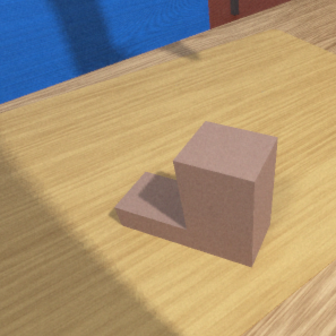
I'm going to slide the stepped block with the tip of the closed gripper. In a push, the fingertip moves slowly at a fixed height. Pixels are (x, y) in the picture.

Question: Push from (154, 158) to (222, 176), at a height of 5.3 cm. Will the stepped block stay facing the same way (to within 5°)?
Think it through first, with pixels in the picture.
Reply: In the picture, it goes mostly right.
The center of mass is at (213, 200). Projected to the push's height, it's at (209, 162).
The push's line passes below the center of mass.
Pushing right, below the center of mass, turns it counterclockwise.
Answer: No.
